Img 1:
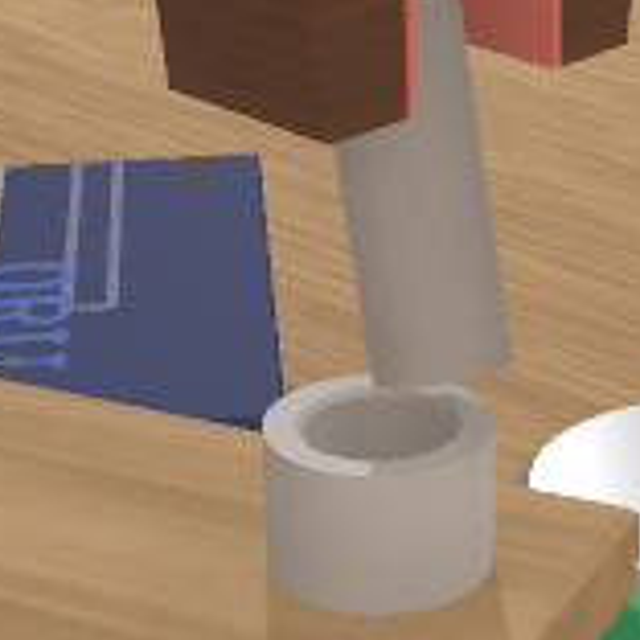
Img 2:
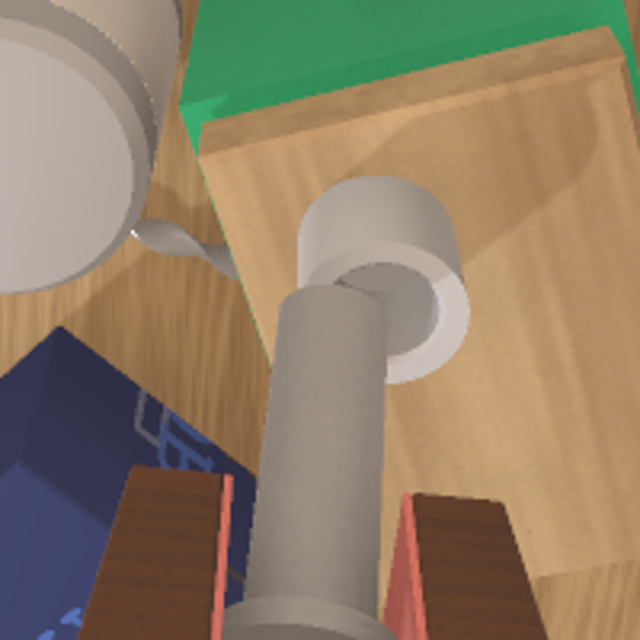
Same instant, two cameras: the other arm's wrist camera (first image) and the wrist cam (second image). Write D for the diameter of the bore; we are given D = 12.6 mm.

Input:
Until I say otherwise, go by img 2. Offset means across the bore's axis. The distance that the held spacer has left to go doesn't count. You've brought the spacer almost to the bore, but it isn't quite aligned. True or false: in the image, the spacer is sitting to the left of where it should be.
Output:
True
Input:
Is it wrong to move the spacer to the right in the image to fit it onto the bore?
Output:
No
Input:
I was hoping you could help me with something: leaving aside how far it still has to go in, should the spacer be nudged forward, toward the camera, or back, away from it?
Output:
back
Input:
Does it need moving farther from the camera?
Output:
Yes.
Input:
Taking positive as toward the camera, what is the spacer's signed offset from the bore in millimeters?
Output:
+2.6 mm
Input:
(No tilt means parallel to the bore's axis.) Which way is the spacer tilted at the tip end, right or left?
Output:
Right
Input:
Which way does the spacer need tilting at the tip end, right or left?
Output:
Left
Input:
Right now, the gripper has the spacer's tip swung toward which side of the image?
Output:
Right
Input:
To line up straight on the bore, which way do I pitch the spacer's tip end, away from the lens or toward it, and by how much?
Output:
Away from the lens, 16°
